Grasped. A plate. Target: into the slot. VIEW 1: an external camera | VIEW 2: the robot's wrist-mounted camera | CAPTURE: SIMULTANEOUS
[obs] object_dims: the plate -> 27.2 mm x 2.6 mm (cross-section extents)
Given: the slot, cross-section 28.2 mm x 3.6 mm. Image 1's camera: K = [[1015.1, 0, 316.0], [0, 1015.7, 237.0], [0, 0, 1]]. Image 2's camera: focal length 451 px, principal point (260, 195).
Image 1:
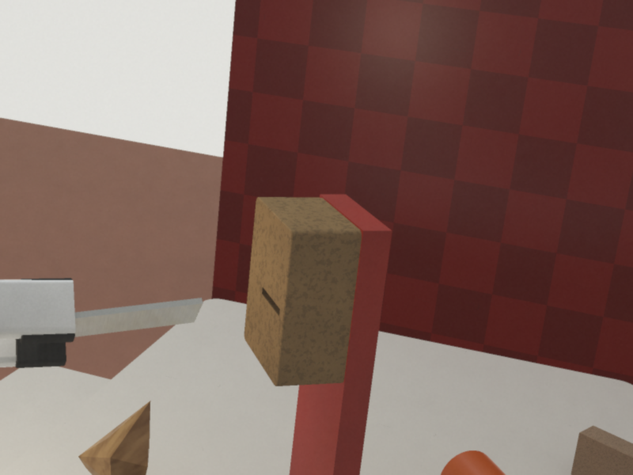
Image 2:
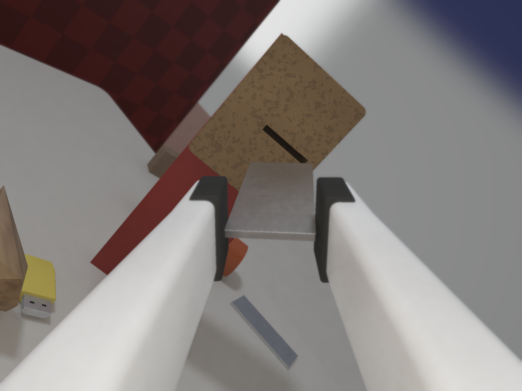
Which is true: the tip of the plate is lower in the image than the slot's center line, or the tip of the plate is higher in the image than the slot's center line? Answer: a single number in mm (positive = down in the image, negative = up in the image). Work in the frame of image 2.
2.5
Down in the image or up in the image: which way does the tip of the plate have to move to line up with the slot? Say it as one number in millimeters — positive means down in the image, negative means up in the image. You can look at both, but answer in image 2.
-2.5
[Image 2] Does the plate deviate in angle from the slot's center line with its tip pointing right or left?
Right
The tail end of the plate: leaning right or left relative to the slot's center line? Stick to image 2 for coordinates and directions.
Left
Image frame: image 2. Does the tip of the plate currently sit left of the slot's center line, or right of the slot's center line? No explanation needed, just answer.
Left
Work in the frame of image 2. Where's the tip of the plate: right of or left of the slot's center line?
Left
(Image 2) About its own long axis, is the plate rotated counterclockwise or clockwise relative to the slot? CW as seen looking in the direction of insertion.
Counterclockwise
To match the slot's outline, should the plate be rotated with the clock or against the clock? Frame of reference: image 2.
with
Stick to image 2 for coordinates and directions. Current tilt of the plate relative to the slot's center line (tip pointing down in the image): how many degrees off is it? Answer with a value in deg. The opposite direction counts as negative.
-4
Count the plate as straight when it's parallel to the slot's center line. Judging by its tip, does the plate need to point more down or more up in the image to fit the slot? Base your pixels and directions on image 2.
down
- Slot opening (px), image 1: (270, 301)
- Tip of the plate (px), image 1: (198, 310)
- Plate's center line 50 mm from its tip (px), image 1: (84, 323)
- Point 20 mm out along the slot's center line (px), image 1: (228, 302)
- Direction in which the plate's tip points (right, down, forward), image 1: [0.95, -0.10, 0.30]
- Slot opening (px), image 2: (285, 145)
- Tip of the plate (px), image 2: (281, 165)
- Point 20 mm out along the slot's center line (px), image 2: (286, 153)
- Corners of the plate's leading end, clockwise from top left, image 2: (250, 161), (312, 163), (312, 169), (250, 167)
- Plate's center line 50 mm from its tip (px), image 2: (273, 210)
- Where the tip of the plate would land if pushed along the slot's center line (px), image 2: (279, 149)
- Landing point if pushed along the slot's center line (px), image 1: (269, 308)
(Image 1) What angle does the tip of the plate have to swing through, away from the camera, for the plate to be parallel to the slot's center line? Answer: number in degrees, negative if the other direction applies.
3
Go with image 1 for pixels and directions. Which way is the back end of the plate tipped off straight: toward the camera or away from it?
The back end is tipped away from the camera.
